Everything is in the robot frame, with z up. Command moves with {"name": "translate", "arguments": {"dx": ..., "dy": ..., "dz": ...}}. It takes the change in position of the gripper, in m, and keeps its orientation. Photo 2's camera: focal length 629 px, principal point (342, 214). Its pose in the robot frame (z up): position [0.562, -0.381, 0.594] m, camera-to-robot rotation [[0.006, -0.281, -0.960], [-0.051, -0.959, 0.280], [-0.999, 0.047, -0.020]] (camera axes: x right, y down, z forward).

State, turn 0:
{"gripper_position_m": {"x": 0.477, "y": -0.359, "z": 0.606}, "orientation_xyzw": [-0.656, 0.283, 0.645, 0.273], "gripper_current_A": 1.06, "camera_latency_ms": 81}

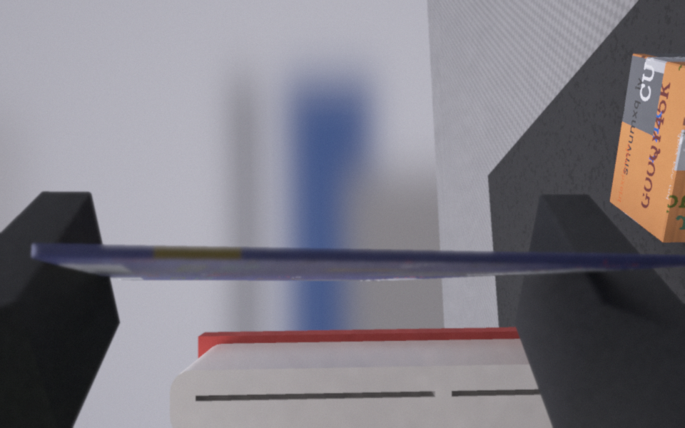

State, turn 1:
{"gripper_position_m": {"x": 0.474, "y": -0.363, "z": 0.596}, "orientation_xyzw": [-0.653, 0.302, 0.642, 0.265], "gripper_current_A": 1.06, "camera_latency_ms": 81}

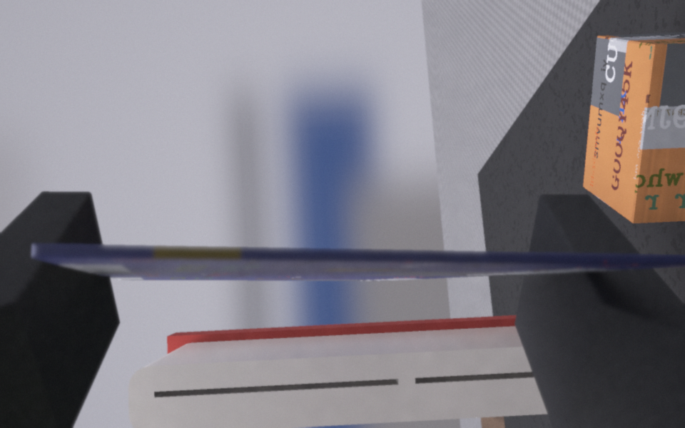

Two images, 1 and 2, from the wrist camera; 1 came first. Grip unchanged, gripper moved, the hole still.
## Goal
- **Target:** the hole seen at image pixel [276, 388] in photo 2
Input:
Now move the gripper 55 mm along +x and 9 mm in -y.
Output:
{"name": "translate", "arguments": {"dx": 0.055, "dy": -0.009, "dz": 0.000}}

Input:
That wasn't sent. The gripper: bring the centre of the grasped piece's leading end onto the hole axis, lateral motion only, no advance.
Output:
{"name": "translate", "arguments": {"dx": -0.005, "dy": -0.024, "dz": -0.002}}

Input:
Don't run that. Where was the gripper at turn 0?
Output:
{"x": 0.477, "y": -0.359, "z": 0.606}

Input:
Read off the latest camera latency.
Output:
81 ms
